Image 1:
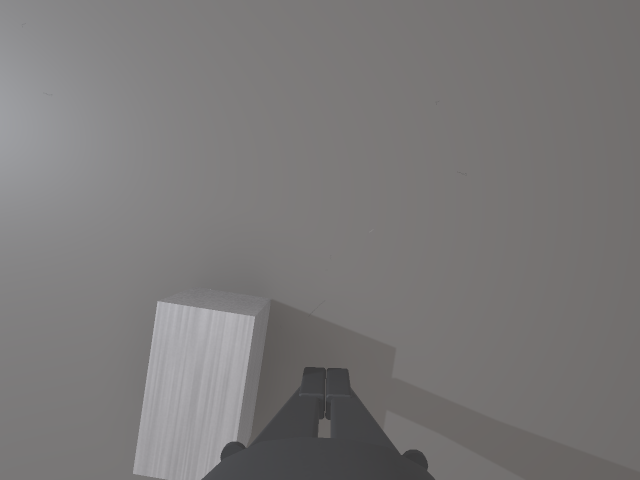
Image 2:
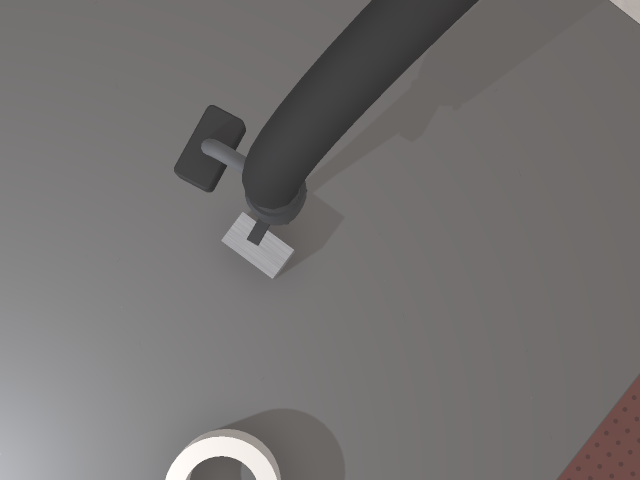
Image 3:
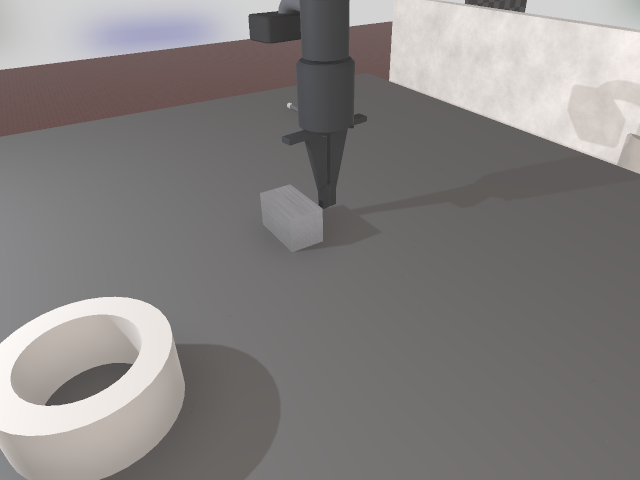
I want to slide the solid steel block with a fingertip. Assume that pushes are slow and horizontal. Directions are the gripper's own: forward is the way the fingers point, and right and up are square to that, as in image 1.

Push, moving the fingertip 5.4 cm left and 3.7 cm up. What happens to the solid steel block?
It slides, and turns counterclockwise by about 45° (seen from above).
